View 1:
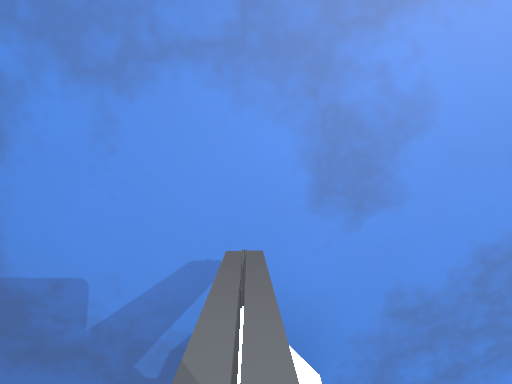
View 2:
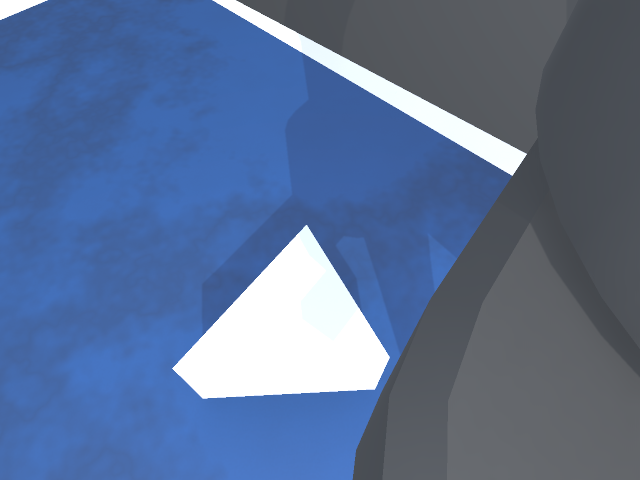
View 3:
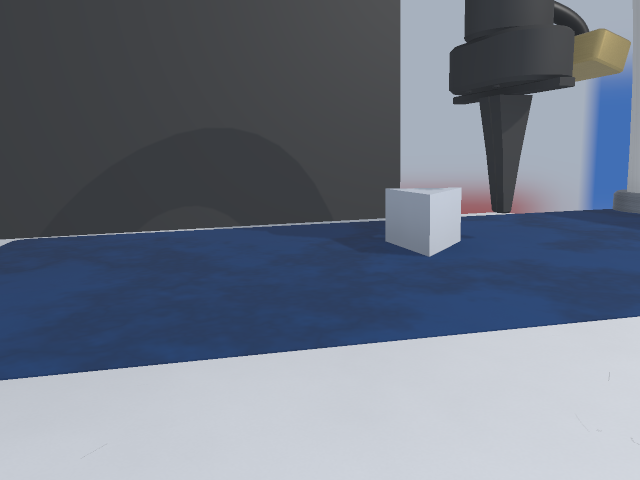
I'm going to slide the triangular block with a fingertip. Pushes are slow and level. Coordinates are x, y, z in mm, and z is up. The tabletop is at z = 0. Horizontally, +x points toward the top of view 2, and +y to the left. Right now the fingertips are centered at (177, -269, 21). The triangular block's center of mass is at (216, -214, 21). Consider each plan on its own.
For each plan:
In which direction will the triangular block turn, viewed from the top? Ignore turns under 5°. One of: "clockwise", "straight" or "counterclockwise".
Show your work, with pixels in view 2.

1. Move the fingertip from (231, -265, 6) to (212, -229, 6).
Center of mass: (294, 332)
Path: (418, 310) to (334, 355)
Looking along the push, its line passes 11 mm left of the center of mass.
Pushing on the left turns it clockwise.
Answer: clockwise

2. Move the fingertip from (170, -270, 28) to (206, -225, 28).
Center of mass: (294, 332)
Path: (474, 470) to (324, 354)
Looking along the push, its line passes 1 mm left of the center of mass.
The fingertip meets that side 49° from head-on, so it slides along it, and the force ends up right of the center of mass.
That turns it counterclockwise.
Answer: counterclockwise
